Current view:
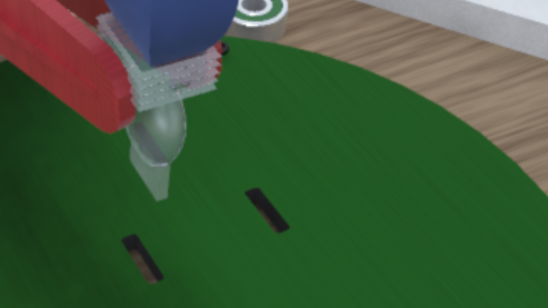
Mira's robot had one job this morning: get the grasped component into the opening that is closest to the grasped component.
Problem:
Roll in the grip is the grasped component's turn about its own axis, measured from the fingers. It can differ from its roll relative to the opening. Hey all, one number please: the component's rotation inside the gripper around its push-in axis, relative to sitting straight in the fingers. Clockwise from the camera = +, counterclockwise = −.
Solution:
11°
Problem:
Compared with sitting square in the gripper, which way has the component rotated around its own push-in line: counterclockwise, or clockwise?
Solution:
It has rotated clockwise, by 11 degrees.
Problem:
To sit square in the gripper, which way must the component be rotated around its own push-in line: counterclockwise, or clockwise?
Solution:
It must be rotated counterclockwise, by 11 degrees.
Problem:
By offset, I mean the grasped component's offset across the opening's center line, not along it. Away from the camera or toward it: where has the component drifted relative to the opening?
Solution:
Away from it
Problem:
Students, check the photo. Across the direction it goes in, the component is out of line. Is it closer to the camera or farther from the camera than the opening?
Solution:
Farther
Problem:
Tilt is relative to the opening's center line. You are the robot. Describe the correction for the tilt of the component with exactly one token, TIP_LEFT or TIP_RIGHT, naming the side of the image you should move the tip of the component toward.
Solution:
TIP_RIGHT
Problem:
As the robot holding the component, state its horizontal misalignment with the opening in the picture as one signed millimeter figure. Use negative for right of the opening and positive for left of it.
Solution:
-2 mm
